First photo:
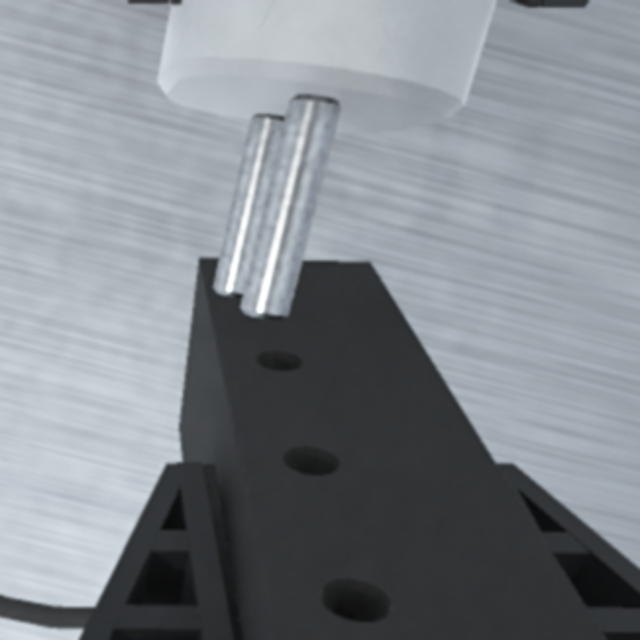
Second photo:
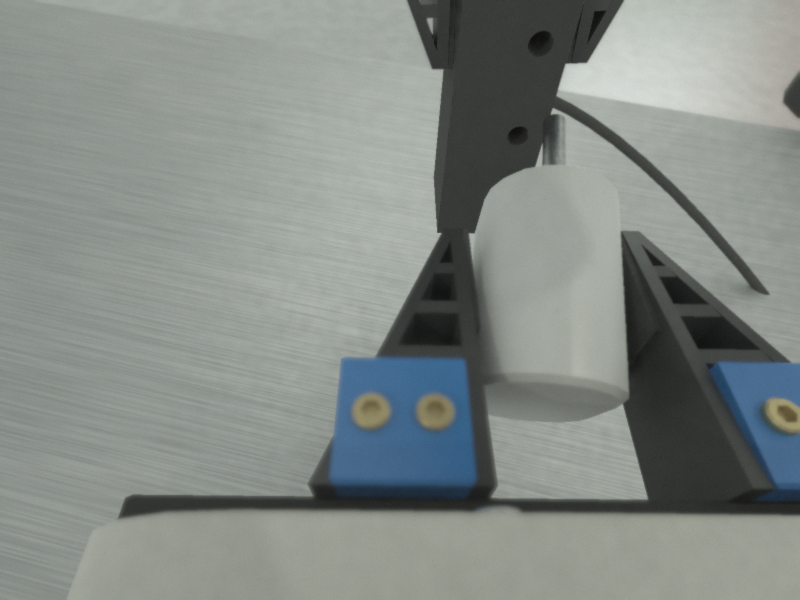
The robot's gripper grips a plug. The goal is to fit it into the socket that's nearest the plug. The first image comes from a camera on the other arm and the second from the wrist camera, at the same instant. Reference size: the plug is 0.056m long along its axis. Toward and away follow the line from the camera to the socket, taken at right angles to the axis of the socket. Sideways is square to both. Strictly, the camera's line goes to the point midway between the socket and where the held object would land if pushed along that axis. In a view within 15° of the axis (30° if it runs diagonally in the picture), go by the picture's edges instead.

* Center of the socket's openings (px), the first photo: [267, 324]
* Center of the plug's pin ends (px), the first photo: [245, 304]
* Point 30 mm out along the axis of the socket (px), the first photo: [322, 9]
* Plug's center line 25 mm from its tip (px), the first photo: [314, 17]
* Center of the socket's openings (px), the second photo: [509, 170]
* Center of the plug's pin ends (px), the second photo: [541, 151]
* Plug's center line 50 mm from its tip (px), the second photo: [535, 370]
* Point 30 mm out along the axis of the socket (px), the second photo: [530, 260]
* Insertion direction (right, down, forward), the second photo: [0.01, -0.79, 0.61]
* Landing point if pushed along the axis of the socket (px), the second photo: [536, 136]
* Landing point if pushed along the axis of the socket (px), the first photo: [237, 358]
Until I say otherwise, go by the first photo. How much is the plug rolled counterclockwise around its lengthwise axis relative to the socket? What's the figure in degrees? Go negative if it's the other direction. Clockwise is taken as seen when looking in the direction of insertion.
0
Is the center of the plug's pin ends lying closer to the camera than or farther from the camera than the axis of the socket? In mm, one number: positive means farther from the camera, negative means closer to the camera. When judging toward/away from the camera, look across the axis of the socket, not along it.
-10.0
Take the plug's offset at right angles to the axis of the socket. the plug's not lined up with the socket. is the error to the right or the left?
to the left
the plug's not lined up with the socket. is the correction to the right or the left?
to the right
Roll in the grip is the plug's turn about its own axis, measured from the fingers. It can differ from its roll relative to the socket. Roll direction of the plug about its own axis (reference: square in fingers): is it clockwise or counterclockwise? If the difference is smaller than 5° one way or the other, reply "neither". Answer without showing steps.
neither
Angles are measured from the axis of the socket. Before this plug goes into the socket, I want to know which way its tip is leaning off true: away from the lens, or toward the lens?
Toward the lens
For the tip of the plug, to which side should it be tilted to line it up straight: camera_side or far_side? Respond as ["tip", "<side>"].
["tip", "far_side"]
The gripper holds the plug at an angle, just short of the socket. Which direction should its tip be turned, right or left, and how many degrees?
Right, 4 degrees
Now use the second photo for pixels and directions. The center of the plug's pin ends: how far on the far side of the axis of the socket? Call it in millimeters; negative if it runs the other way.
-6.7
